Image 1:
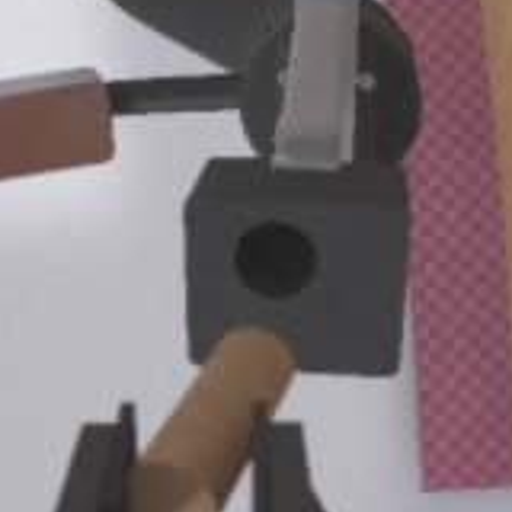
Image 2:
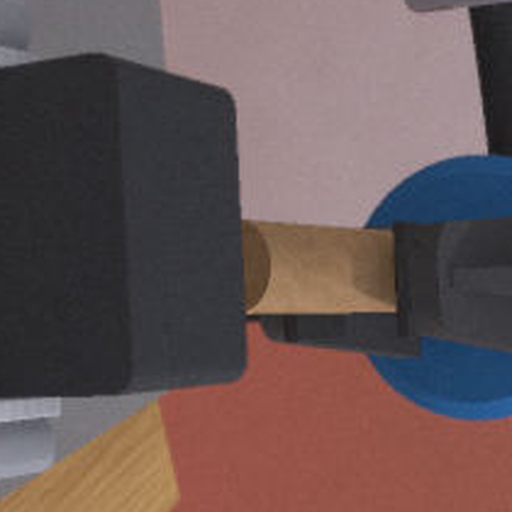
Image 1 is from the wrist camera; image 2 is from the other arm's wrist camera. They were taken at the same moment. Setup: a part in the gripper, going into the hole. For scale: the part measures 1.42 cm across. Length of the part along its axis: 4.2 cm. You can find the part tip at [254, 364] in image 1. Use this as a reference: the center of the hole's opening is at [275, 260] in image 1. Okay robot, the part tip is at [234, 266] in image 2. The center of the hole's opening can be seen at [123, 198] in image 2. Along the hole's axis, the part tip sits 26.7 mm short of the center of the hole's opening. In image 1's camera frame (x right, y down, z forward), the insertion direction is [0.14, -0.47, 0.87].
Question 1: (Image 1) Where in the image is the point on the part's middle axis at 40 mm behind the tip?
[172, 497]
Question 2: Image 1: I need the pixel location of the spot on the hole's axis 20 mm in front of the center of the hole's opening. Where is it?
[264, 304]
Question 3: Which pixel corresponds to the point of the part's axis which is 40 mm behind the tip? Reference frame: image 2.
[382, 271]
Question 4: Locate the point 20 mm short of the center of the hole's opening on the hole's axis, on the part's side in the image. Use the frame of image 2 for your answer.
[202, 208]
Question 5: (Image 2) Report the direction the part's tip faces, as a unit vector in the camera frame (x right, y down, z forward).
[-0.60, 0.07, -0.80]
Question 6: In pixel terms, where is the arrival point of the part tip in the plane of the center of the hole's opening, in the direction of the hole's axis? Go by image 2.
[132, 261]
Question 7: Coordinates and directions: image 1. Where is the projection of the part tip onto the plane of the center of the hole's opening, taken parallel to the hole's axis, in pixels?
[270, 299]
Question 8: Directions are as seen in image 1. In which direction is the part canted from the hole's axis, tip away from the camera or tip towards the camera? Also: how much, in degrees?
towards, 3°
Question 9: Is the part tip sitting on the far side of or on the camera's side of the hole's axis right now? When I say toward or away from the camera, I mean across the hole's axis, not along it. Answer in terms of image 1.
far side
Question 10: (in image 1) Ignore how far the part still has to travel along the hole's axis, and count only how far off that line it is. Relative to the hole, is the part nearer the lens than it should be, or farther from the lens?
Farther
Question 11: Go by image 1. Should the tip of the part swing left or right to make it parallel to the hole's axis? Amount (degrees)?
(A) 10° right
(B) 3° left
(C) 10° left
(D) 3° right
C
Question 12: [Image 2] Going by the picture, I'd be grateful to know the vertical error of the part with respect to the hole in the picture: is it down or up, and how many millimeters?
Down, 8.1 mm
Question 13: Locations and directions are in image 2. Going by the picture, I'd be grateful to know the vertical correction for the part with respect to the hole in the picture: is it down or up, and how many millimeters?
Up, 8.1 mm
